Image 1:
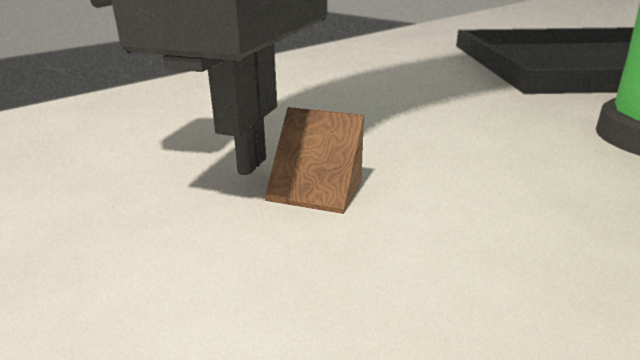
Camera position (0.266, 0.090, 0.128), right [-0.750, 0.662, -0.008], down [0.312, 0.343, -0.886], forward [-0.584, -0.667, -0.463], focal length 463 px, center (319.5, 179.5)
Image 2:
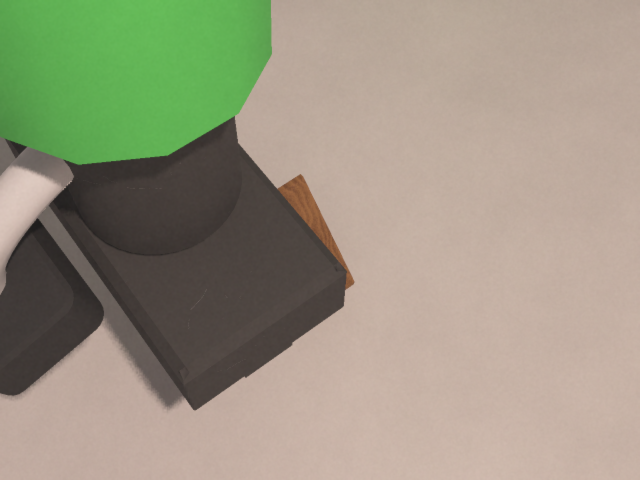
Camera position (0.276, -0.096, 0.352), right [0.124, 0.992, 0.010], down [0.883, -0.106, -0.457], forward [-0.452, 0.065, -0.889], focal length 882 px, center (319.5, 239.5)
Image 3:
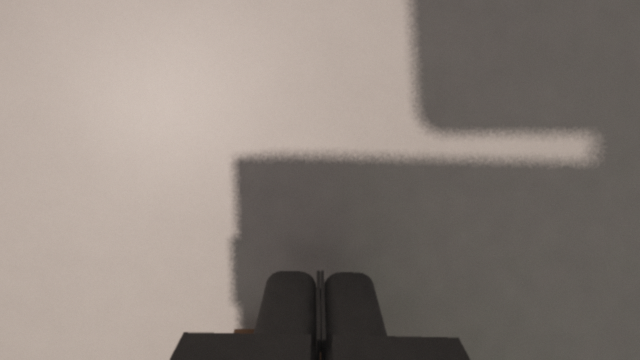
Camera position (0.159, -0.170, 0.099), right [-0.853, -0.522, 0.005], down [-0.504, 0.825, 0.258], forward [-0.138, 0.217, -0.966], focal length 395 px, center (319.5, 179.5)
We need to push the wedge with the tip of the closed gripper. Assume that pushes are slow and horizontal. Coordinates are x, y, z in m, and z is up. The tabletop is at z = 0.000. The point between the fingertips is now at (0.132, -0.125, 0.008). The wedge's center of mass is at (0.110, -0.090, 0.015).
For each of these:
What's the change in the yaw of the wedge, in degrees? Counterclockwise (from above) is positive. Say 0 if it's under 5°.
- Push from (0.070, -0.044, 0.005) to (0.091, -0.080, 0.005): 6
